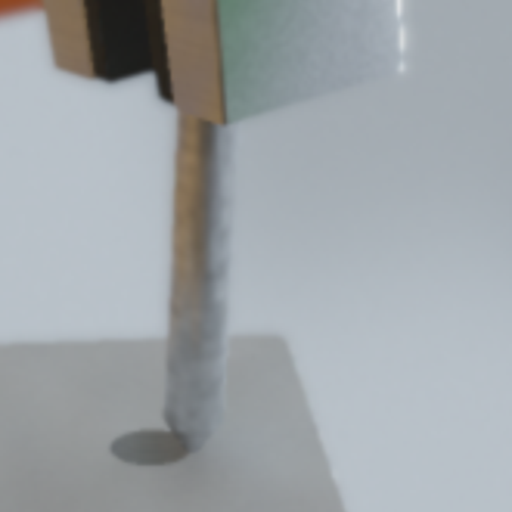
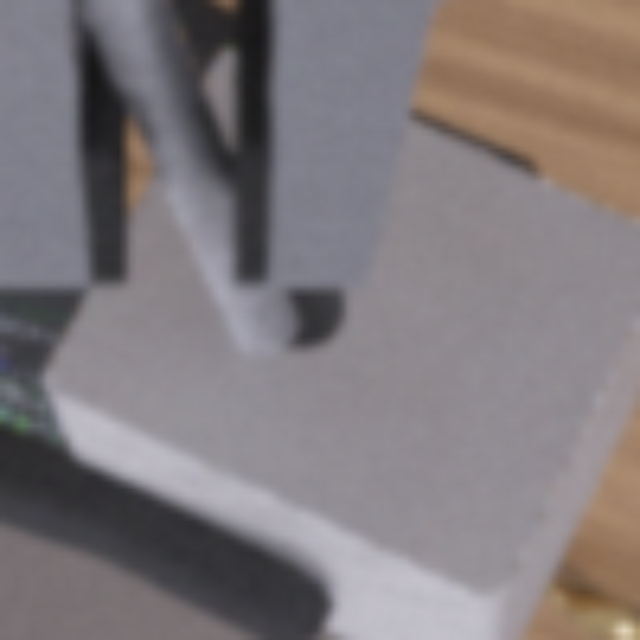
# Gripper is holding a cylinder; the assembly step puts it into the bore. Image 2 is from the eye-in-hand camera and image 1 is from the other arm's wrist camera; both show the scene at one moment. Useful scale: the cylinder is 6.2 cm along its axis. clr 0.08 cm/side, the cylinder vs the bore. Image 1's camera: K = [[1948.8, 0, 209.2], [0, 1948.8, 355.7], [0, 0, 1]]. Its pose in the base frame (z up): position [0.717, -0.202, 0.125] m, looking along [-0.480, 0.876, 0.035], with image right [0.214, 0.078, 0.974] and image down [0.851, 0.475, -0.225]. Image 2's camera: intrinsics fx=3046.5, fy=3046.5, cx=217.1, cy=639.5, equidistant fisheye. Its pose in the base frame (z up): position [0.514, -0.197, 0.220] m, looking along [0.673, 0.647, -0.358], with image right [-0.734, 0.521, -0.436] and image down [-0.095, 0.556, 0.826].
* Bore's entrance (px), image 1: (151, 447)
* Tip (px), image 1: (191, 448)
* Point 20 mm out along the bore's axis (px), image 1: (148, 192)
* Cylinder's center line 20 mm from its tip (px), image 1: (204, 200)
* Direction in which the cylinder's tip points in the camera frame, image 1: [-0.05, 0.88, 0.47]
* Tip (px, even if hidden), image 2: (269, 337)
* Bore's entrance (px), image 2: (301, 307)
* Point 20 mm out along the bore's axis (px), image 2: (289, 203)
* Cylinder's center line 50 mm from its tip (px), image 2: (141, 40)
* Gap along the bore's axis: 0.000 m
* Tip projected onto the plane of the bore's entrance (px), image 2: (269, 338)
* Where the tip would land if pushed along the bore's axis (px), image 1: (191, 451)

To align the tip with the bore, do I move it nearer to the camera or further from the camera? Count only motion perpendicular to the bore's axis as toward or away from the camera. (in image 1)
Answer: Further

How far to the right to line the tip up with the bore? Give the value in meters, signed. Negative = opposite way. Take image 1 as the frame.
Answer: -0.003

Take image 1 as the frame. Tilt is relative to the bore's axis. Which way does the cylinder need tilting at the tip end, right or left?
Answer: Right

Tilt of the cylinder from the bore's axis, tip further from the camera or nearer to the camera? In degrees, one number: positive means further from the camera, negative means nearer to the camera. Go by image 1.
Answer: 4

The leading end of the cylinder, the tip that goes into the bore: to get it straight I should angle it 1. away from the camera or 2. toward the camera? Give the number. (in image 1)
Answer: 2
